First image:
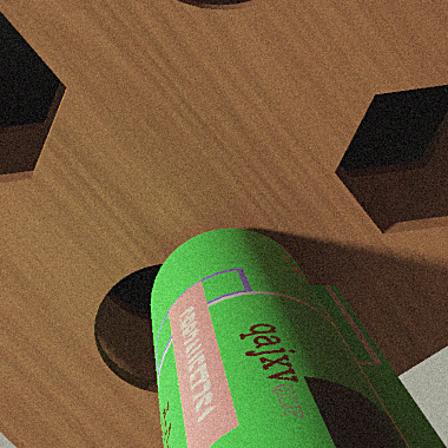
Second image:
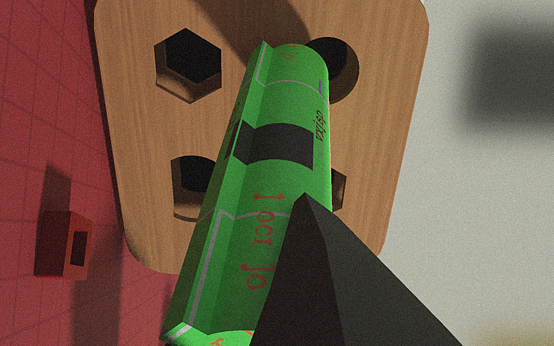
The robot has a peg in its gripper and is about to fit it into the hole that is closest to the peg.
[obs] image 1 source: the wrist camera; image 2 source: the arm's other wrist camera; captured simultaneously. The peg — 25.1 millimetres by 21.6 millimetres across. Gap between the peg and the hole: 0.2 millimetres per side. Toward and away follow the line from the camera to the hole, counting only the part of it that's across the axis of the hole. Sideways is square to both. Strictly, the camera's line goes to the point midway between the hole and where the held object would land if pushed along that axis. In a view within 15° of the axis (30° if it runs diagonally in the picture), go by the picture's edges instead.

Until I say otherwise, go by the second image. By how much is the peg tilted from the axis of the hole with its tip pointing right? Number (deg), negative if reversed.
10
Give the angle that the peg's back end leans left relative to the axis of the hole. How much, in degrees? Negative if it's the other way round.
10
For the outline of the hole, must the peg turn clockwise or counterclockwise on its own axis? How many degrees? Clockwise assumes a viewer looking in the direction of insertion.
39° counterclockwise
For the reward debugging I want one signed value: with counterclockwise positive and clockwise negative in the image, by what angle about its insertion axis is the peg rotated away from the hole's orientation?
-39°
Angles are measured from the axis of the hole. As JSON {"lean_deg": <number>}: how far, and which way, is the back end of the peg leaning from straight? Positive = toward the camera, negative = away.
{"lean_deg": -5}
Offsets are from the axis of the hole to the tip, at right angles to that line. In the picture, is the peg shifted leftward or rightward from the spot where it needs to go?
It's shifted leftward.
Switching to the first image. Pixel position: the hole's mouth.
[170, 330]
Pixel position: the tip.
[229, 304]
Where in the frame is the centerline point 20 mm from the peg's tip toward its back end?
[251, 370]
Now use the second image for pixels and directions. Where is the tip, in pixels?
[292, 77]
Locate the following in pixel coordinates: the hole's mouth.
[324, 72]
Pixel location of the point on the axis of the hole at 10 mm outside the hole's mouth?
[329, 82]
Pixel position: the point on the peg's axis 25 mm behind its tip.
[287, 120]
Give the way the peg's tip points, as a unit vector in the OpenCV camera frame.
[0.08, -0.61, 0.78]
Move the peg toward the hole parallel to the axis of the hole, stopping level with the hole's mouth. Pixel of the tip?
[291, 73]
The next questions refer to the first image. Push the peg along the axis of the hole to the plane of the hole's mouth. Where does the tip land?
[226, 287]
